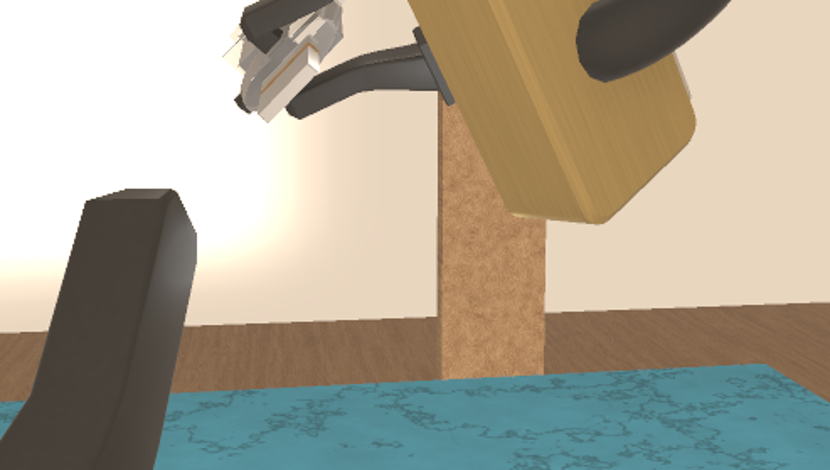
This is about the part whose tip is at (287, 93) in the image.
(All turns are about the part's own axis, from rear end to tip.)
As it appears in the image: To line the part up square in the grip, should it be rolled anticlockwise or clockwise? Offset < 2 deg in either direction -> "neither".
clockwise
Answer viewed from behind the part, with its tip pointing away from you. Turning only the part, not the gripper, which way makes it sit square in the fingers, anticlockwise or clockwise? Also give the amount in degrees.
21 deg anticlockwise
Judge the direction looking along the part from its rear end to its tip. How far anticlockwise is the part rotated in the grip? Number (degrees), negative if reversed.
-21
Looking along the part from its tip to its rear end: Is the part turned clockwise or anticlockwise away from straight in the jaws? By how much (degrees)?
21 deg anticlockwise
